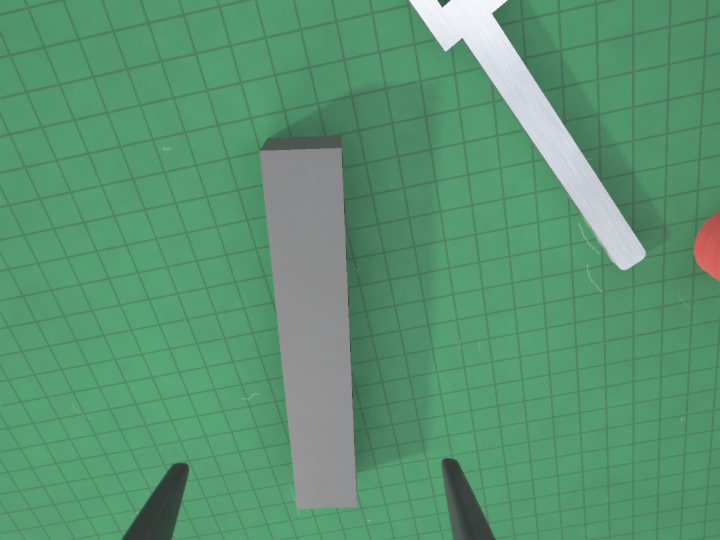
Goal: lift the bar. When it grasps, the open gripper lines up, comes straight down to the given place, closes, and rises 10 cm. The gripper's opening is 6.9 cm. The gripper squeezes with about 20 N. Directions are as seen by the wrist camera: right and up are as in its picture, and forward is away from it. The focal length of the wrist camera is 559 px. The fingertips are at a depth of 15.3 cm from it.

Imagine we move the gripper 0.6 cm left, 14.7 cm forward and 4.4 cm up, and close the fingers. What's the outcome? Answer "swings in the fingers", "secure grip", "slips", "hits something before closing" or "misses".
secure grip
